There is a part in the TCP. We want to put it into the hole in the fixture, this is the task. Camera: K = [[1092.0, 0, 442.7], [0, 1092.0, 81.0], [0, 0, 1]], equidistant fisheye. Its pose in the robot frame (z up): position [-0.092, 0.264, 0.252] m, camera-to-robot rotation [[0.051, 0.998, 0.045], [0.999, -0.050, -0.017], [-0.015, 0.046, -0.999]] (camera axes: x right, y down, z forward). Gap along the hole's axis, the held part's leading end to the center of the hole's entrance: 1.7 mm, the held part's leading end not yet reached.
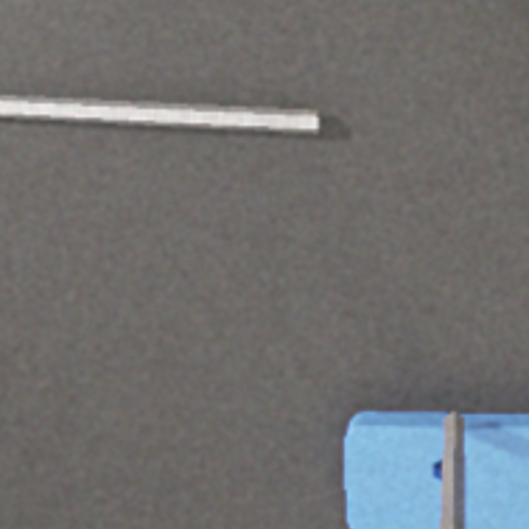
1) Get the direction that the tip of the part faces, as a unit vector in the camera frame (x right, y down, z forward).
[0.01, -0.04, 1.00]

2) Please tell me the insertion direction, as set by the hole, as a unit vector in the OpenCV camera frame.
[0.01, -0.05, 1.00]

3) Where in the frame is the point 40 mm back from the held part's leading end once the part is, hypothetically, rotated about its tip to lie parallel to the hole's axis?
[453, 508]

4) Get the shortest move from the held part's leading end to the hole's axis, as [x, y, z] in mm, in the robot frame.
[10.9, -2.7, 0.0]

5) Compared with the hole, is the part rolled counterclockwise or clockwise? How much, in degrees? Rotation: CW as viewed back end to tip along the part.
Hard to tell from this view: somewhere between 22° clockwise and 10° counterclockwise. I'd look again from closer, or from another side.

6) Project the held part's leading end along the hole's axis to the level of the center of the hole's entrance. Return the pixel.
[454, 419]

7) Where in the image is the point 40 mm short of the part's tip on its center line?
[453, 508]

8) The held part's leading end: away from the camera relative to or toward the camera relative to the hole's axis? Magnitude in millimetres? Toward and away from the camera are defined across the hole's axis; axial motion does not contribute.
toward, 11.1 mm

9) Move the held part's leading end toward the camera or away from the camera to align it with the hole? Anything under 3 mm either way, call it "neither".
away

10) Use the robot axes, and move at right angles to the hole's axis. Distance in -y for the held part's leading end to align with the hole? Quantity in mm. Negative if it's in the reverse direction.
+2.7

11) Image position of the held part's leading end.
[454, 422]

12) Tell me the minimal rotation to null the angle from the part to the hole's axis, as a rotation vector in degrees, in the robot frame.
[0, 0, 0]

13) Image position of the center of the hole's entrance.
[443, 470]

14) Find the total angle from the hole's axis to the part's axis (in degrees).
0°
